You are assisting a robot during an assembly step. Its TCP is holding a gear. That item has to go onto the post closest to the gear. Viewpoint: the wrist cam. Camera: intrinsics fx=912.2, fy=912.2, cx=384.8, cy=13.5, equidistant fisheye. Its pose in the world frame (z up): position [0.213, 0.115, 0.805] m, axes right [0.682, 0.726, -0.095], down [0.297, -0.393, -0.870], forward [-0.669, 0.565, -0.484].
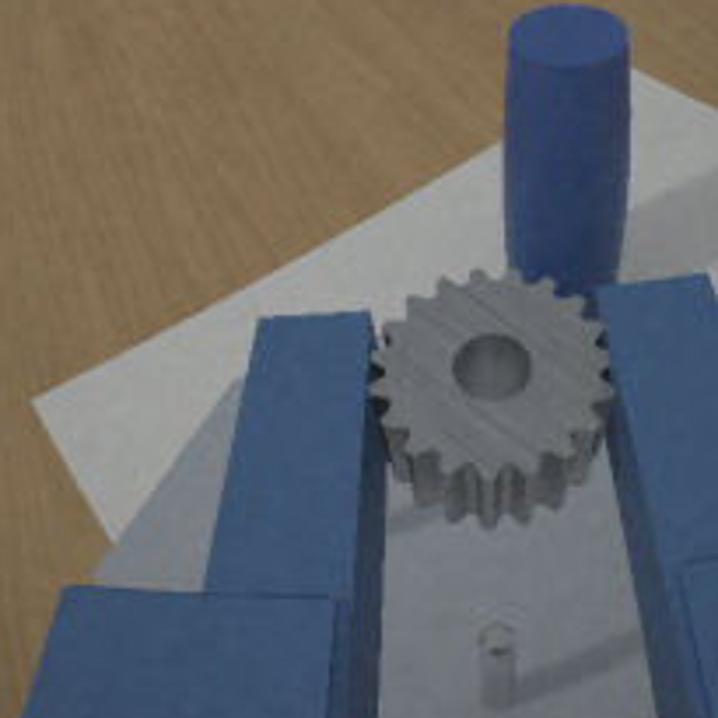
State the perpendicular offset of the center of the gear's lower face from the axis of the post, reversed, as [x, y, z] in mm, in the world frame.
[2.3, -1.9, 0.0]

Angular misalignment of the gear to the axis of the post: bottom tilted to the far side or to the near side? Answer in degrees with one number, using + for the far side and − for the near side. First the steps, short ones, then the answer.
If it were straight, the gear would be seen about 35° from end-on
It's seen about 25° from end-on
Its rear end leans 35 - 25 = 10° to the near side, so its bottom points to the far side
=> +10

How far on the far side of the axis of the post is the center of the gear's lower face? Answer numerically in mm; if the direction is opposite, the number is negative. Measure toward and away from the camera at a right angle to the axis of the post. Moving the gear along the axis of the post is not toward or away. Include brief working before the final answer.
Bottom at [492, 429], post at [497, 637]
Gap along the axis ≈ 54.6 mm
Pushed straight on, it lands at [495, 620]
Its miss has a component of 17.0 px to the far side
Scale that way ≈ 5.71 px/mm
Offset = 17.0 / 5.71 = 3.0 mm
=> +3.0

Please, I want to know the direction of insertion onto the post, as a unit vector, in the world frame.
[0.00, 0.00, -1.00]

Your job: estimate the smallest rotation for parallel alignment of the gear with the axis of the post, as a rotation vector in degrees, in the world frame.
[-7, -7, 0]

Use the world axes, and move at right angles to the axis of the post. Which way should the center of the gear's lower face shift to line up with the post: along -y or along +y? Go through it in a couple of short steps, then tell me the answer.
Move right ≈ 0.4 mm, along [0.73, 0.68, 0.00]
Move to the far side ≈ -3.0 mm, along [-0.68, 0.73, 0.00]
y: 0.4 × 0.68 + -3.0 × 0.73 = -1.9 mm
=> -y
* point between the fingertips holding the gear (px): [488, 353]
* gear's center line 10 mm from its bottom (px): [492, 387]
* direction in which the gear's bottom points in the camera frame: [0.09, 0.78, 0.62]
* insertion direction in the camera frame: [0.09, 0.87, 0.48]
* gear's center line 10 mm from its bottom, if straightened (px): [491, 373]
